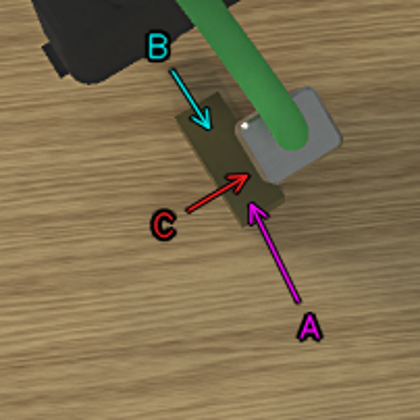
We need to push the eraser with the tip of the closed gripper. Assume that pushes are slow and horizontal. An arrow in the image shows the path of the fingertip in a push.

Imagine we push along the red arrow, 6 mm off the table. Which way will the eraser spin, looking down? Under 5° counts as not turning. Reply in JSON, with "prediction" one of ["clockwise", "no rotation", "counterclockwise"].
{"prediction": "counterclockwise"}
